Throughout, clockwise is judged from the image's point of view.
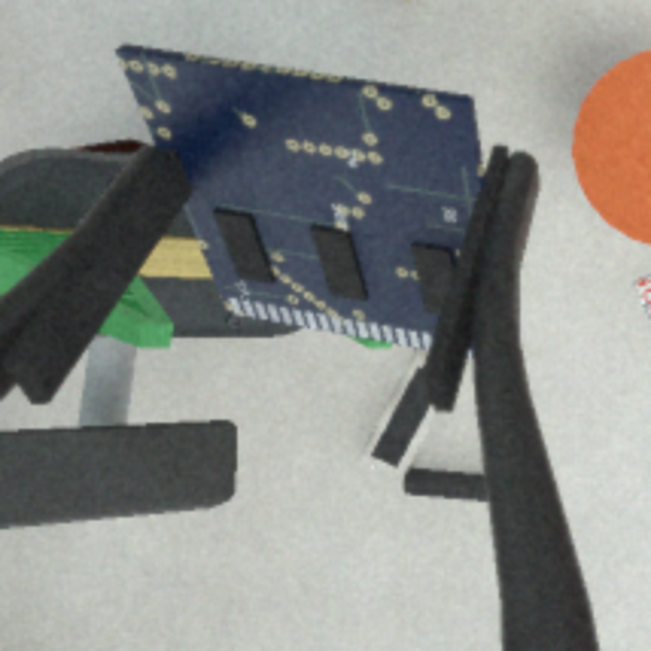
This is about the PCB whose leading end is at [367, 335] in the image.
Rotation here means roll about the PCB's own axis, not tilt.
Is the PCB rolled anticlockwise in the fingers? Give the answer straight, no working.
no
